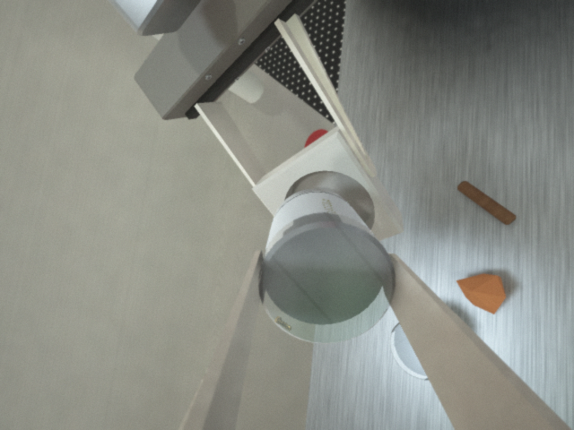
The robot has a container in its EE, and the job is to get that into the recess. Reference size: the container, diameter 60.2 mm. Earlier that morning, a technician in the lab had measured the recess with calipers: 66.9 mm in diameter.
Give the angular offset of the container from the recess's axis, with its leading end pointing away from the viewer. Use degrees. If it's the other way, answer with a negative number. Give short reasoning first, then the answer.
Leading end at (314, 230)
50 mm back along its center line: (320, 260)
If it were straight, that would be at (296, 278)
The difference has a component of 21.2 px toward the viewer
At about 1.35 px/mm, that's 21.2 / 1.35 = 15.7 mm
Its back end leans asin(15.7 / 50) = 18° that way, so its leading end points away from the viewer
=> 18
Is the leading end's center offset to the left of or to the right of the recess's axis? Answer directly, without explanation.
left
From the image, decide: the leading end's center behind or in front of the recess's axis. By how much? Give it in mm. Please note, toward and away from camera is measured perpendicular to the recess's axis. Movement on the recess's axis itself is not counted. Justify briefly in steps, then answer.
Leading end at (314, 230), recess at (327, 213)
Gap along the axis ≈ 15.6 mm
Pushed straight in, it lands at (318, 218)
Its miss has a component of 7.8 px away from the viewer
Scale that way ≈ 1.14 px/mm
Offset = 7.8 / 1.14 = 6.8 mm
=> 6.8 mm behind
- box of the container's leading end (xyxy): [274, 190, 354, 266]
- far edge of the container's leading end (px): (304, 265)
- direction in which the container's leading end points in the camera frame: [0.02, -0.27, 0.96]
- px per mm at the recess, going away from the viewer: 1.2
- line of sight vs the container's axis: 19 deg
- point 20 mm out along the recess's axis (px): (322, 228)
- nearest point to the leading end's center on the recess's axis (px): (323, 224)
